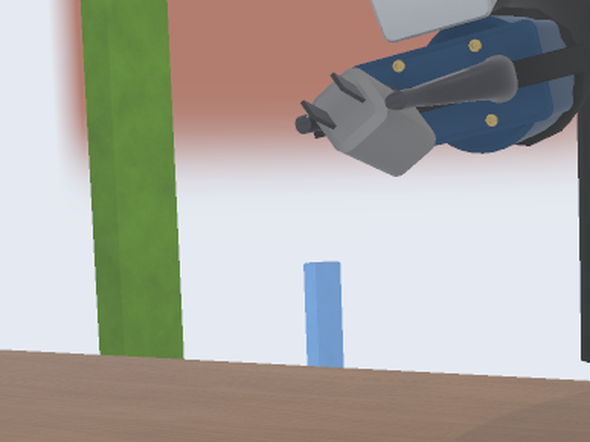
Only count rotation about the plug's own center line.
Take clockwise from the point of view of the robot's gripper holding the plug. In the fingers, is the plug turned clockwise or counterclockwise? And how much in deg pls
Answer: clockwise, 28°
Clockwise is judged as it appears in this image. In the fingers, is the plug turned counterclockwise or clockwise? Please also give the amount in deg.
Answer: counterclockwise, 28°
